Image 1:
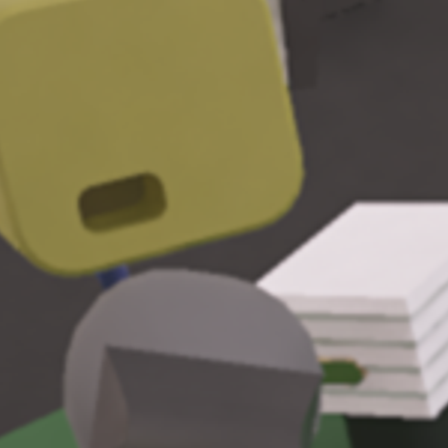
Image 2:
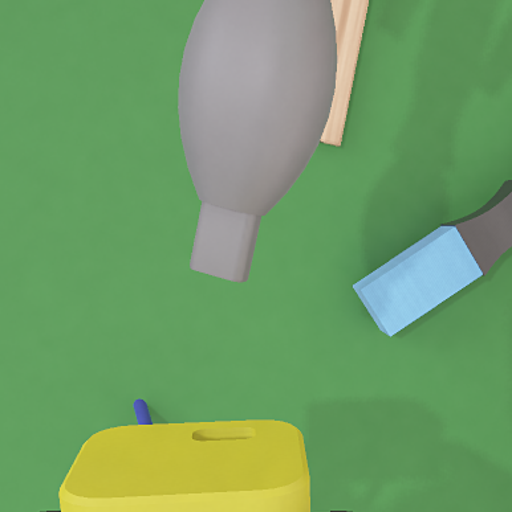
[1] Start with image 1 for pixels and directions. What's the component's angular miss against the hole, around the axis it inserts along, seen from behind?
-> 21.0 degrees clockwise

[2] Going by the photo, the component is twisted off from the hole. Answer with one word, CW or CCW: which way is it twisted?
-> CW

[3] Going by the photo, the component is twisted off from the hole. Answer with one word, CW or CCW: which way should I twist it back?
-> CCW

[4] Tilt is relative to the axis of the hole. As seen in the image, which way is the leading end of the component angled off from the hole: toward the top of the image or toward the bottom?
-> top

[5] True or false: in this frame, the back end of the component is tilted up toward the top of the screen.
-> False

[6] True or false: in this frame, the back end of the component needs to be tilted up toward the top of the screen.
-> True

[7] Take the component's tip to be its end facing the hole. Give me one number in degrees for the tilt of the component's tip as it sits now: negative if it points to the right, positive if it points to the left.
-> -14.2°

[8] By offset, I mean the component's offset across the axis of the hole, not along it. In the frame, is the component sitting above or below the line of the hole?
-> Below

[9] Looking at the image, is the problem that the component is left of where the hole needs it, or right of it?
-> It's right of it.

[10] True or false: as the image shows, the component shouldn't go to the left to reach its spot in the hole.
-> False

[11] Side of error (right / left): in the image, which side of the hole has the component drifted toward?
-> Right
